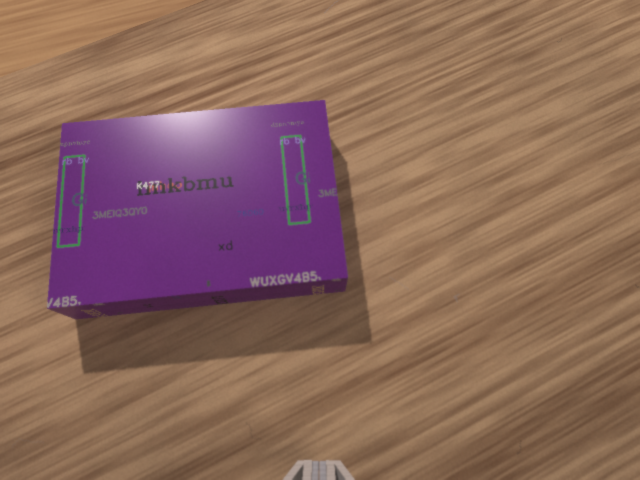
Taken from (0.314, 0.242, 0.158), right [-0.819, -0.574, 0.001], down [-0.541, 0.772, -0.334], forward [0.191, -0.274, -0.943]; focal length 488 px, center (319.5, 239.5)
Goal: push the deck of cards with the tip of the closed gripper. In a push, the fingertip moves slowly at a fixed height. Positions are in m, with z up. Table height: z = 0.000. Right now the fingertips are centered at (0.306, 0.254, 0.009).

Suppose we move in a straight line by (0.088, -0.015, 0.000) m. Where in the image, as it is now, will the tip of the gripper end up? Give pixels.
(123, 253)

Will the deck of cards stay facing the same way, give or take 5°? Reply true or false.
false

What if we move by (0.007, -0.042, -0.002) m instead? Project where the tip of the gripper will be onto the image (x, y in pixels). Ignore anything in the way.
(378, 329)
